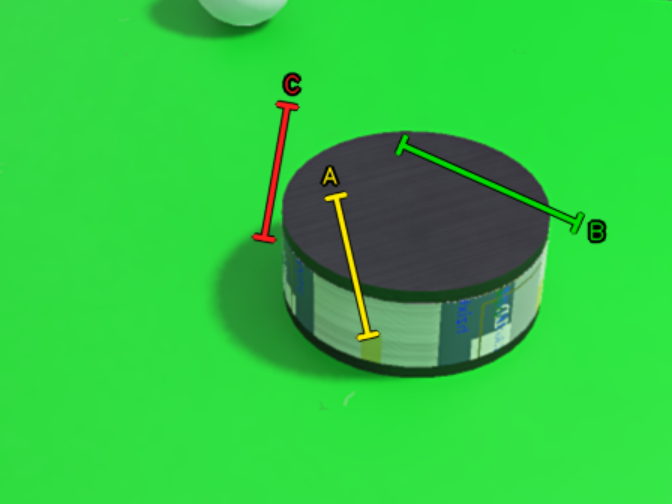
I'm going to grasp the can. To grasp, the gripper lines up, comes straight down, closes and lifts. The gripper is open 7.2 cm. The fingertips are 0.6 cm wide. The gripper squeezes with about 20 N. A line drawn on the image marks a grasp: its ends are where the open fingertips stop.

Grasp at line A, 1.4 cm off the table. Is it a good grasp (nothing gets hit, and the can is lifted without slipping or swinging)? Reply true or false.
false
